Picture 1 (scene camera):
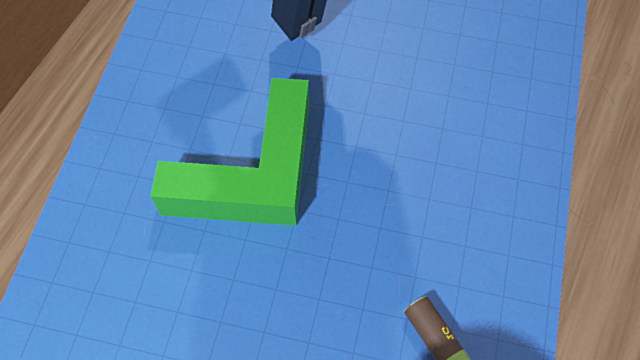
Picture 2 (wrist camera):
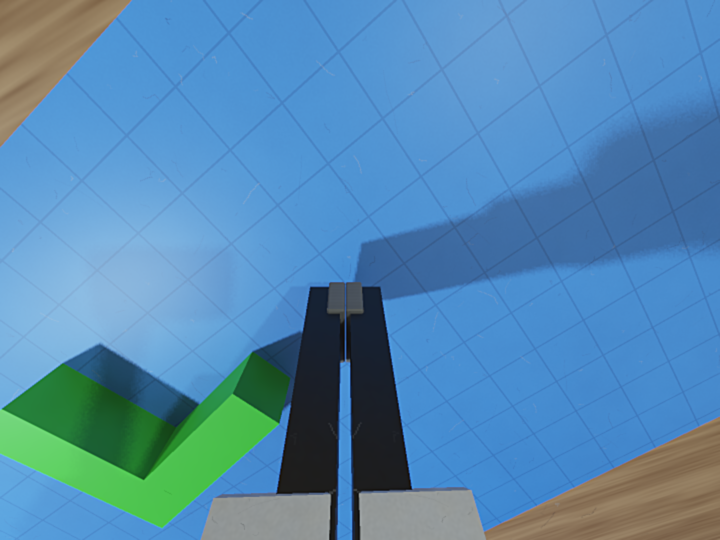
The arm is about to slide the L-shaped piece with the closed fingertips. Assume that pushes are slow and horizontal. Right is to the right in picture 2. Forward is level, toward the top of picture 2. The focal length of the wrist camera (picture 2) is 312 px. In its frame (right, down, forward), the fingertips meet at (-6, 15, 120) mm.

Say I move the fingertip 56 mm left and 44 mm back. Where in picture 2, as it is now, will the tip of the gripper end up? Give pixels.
(214, 403)

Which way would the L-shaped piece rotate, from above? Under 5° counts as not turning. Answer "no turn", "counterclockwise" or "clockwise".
no turn

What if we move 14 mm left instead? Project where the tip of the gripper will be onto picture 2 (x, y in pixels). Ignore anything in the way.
(309, 308)

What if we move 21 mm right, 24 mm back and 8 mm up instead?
(400, 372)

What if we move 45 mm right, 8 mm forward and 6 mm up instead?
(469, 293)
